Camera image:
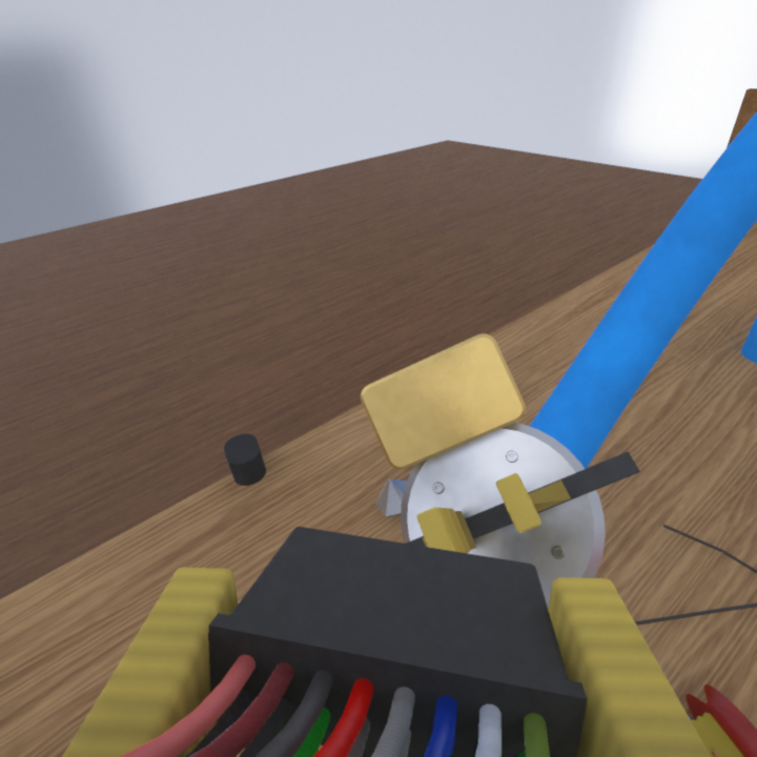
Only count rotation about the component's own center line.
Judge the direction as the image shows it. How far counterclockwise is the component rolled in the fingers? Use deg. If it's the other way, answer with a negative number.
-4

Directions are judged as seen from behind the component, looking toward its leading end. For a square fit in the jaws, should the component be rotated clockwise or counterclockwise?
Counterclockwise
